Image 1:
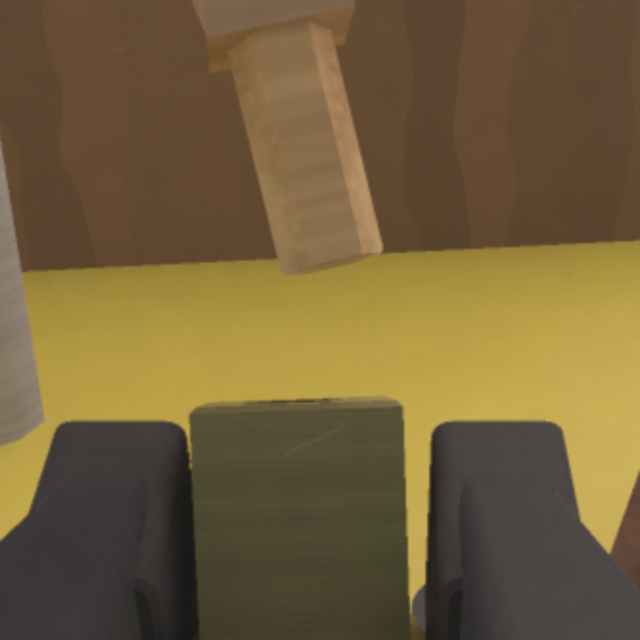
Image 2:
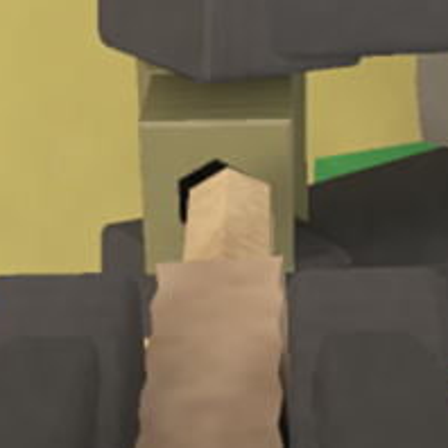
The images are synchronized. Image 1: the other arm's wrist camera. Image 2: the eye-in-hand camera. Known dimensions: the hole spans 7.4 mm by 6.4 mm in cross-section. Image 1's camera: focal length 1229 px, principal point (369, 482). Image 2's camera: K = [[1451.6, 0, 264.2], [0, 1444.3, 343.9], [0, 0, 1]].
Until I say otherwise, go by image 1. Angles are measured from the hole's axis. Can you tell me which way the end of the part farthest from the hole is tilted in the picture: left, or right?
Left

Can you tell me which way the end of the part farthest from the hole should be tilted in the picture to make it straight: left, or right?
Right

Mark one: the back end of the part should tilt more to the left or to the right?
right

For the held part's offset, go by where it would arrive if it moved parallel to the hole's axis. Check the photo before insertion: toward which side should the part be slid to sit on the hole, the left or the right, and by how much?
The left, 3 mm

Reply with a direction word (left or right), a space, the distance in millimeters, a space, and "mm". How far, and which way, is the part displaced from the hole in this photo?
right 3 mm

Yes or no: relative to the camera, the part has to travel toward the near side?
No

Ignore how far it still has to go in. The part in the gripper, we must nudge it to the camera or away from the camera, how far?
Away from the camera, 2 mm.

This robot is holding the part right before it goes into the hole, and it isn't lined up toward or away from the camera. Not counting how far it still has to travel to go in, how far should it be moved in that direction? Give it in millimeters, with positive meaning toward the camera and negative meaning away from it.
-2 mm
